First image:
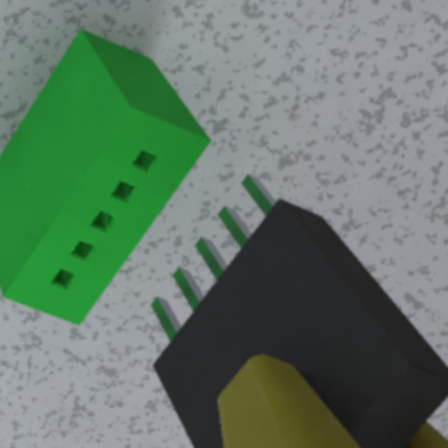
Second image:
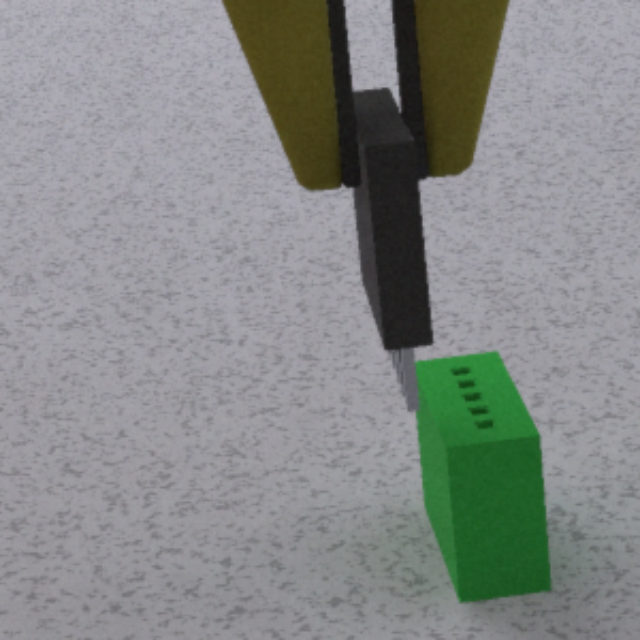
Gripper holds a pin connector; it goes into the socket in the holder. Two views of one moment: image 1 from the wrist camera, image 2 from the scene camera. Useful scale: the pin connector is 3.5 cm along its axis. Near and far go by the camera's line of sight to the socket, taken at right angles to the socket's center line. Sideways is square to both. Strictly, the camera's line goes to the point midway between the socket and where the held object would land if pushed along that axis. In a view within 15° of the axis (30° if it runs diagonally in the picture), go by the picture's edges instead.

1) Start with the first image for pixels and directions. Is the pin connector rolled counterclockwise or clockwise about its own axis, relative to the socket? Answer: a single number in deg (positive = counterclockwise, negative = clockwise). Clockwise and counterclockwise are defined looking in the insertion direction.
-1
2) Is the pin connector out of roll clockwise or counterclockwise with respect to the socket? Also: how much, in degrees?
1° clockwise
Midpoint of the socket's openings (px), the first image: (103,221)
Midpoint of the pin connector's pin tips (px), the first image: (202,242)
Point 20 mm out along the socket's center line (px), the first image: (158,329)
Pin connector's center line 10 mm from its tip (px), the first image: (237,296)
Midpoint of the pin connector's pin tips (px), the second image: (403,380)
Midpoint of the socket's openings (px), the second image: (473,396)
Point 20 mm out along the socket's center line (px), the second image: (460,251)
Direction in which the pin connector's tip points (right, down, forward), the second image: [0.09, 0.93, 0.35]
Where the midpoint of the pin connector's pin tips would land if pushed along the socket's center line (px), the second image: (406,419)
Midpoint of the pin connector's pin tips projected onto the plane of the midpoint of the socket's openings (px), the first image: (186,216)
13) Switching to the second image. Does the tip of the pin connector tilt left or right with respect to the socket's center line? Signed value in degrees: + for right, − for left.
0
